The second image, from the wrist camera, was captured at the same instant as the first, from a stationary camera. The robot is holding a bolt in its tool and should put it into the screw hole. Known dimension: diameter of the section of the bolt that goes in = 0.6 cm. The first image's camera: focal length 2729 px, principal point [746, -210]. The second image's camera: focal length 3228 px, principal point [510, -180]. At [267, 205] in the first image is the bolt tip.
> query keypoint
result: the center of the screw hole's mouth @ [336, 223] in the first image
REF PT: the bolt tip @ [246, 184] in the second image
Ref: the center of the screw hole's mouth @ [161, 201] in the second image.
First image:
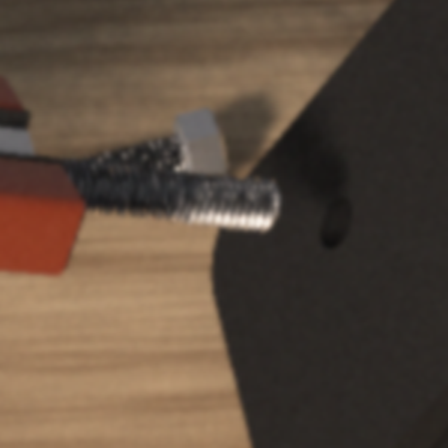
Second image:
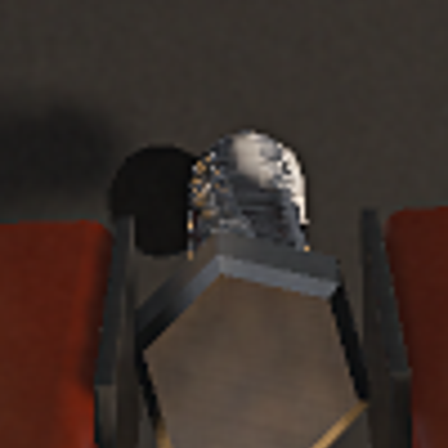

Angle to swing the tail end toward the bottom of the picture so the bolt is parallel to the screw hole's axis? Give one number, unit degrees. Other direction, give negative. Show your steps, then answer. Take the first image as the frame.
Tip at [267, 205]
20 mm back along its center line: [106, 188]
If it were straight, that would be at [120, 155]
The difference has a component of 36.0 px toward the bottom of the picture
At about 9.23 px/mm, that's 36.0 / 9.23 = 3.9 mm
Its tail end leans asin(3.9 / 20) = 11° that way, so its tip points toward the top of the picture
Answer: -11
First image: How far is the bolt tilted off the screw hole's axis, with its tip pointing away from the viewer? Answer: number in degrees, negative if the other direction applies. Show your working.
If it were straight, the bolt would be seen about 59° from end-on
It's seen about 62° from end-on
Its tail end leans 62 - 59 = 3° away from the viewer, so its tip points toward the viewer
Answer: -3
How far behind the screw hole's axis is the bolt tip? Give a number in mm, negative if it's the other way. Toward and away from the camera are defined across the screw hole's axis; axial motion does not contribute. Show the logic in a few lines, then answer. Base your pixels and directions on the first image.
Tip at [267, 205], screw hole at [336, 223]
Gap along the axis ≈ 12.9 mm
Pushed straight in, it lands at [357, 235]
Its miss has a component of 24.0 px toward the viewer
Scale that way ≈ 4.6 px/mm
Offset = 24.0 / 4.6 = 5.2 mm
Answer: -5.2
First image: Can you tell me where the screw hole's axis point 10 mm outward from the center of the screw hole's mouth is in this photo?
[268, 199]
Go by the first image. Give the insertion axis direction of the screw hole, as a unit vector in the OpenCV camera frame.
[0.71, 0.37, 0.60]
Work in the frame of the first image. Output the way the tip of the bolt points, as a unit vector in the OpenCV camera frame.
[0.79, 0.18, 0.59]
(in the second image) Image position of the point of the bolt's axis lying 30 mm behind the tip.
[250, 340]
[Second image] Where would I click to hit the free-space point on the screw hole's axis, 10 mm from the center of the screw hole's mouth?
[153, 207]
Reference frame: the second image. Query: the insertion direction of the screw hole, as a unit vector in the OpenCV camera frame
[-0.06, 0.08, 0.99]
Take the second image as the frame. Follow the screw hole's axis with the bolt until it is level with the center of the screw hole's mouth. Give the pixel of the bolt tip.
[250, 177]
